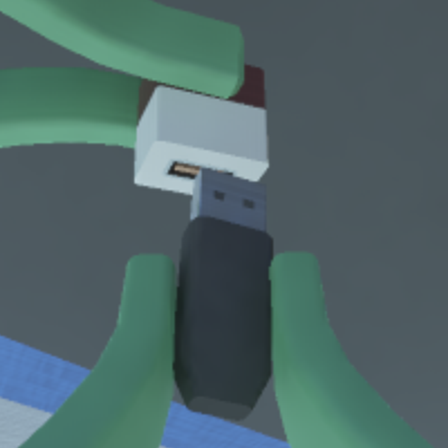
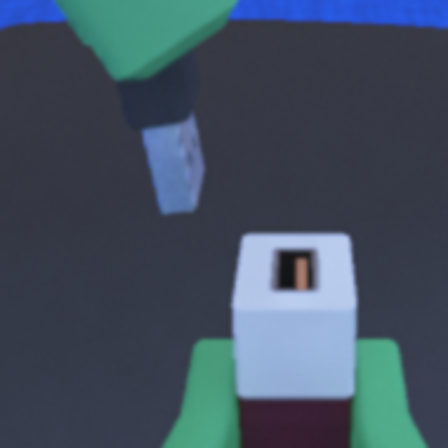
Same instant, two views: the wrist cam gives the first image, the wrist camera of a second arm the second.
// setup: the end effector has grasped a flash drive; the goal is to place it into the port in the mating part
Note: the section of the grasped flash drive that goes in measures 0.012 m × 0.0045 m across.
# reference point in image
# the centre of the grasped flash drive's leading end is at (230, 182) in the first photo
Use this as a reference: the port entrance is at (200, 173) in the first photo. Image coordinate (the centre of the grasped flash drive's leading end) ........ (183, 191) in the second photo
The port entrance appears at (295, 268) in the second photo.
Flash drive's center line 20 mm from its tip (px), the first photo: (225, 276)
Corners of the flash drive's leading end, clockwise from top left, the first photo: (201, 165), (267, 184), (257, 199), (193, 181)
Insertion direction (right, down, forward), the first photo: [-0.01, -0.89, 0.45]
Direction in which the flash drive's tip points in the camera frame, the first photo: [0.04, -0.81, 0.59]
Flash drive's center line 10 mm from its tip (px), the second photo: (168, 121)
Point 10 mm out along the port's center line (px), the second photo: (294, 199)
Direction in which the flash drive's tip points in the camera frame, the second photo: [0.13, 0.78, 0.61]
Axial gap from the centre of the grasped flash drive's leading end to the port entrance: 0.011 m
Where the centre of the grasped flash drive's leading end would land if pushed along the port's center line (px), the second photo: (188, 268)
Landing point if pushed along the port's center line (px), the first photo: (229, 131)

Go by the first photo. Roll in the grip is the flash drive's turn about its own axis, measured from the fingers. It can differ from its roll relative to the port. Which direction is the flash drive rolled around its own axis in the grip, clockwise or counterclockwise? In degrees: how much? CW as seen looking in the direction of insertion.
22 degrees clockwise

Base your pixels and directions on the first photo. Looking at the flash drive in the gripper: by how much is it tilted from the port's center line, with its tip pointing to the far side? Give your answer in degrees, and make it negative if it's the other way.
+9

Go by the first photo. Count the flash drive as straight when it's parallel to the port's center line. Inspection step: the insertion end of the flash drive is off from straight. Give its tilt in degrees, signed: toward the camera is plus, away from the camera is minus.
-9°

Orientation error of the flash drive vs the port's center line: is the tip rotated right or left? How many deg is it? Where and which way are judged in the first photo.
3 degrees right

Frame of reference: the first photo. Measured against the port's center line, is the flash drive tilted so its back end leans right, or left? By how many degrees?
3 degrees left

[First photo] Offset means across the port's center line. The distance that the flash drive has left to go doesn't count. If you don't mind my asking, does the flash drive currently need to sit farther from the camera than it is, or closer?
farther
